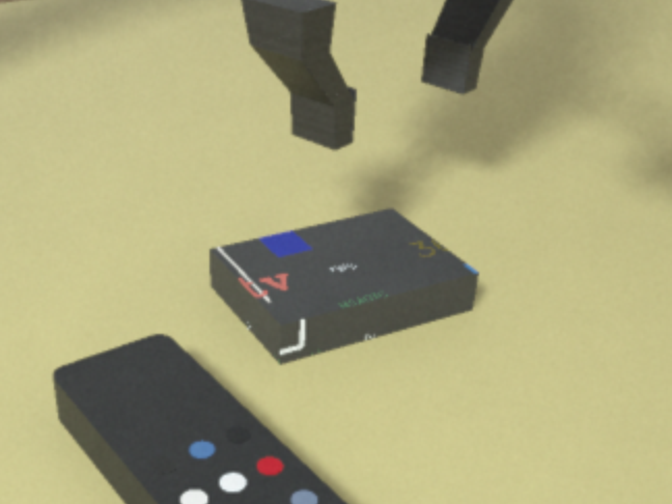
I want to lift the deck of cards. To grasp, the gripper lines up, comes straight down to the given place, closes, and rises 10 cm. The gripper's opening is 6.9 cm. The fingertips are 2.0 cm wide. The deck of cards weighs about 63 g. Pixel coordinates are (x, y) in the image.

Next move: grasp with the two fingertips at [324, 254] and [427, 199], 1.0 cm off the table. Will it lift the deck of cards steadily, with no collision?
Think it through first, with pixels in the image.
Way in: a finger hits the deck of cards at [305, 233].
Answer: No
